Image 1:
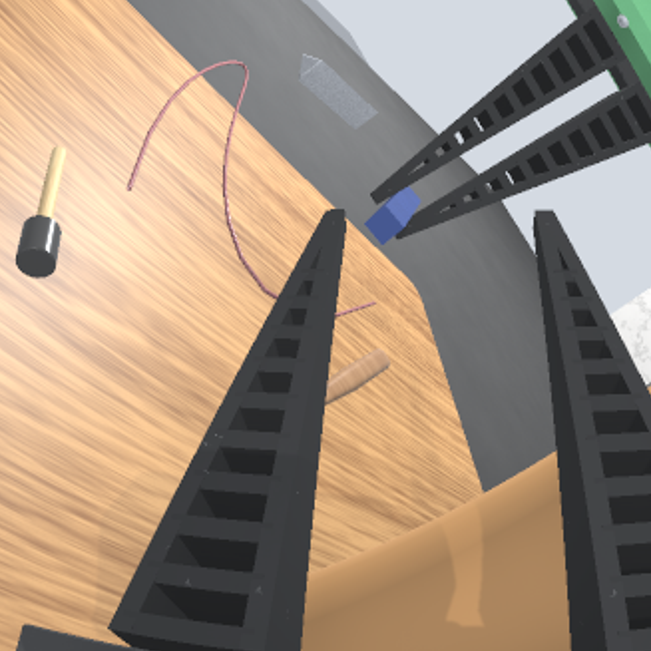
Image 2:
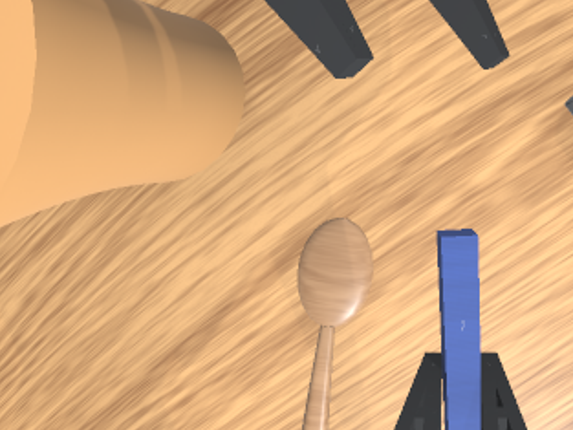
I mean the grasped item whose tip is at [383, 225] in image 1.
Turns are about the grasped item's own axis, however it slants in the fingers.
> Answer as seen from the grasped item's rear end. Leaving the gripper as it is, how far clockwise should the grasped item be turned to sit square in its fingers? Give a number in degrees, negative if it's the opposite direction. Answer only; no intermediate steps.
-9
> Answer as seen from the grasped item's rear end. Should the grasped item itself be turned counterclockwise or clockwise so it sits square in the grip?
counterclockwise
